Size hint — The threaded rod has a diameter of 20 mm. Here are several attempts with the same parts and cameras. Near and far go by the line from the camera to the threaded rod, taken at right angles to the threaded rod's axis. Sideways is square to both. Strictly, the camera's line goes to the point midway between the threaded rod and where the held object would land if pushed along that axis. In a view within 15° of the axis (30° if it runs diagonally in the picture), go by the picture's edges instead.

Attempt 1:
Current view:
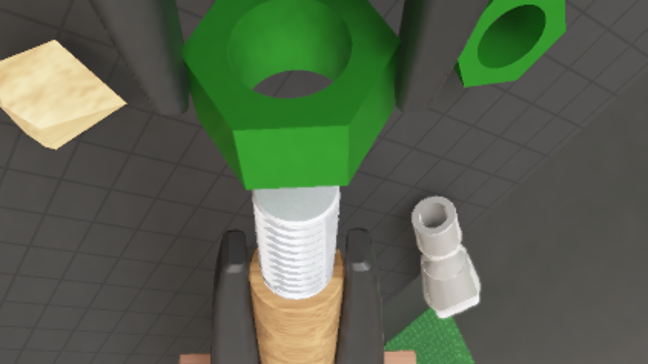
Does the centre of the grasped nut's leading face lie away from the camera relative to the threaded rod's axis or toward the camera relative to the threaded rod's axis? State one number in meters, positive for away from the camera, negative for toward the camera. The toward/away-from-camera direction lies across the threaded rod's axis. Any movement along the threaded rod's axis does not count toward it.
-0.0002
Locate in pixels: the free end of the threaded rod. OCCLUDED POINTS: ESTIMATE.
[295, 186]
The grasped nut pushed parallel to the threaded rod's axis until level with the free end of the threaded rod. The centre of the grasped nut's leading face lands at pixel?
[295, 187]

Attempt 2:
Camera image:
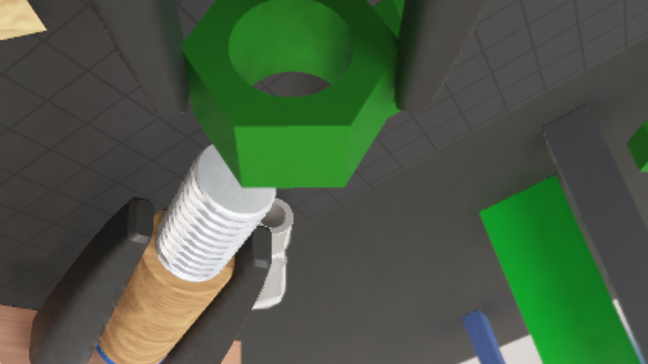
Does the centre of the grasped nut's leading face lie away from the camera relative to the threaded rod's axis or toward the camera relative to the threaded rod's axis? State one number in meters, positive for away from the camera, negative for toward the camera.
-0.0017
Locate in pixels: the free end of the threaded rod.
[237, 177]
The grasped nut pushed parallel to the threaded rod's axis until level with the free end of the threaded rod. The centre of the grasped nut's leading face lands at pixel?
[242, 188]

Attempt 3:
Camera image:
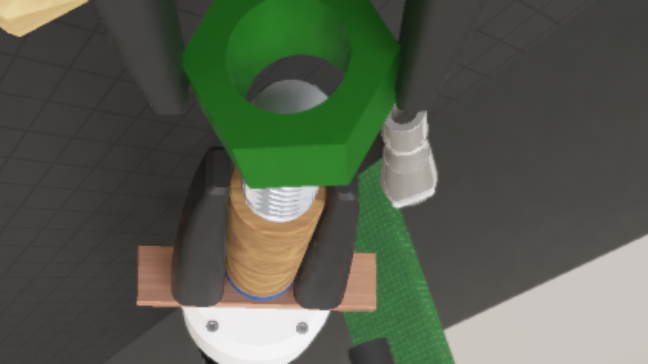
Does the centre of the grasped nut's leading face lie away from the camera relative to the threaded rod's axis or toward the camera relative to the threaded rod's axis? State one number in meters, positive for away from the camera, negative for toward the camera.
-0.0055
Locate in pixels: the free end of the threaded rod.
[293, 119]
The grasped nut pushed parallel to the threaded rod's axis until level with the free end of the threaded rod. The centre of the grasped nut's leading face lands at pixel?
[289, 144]
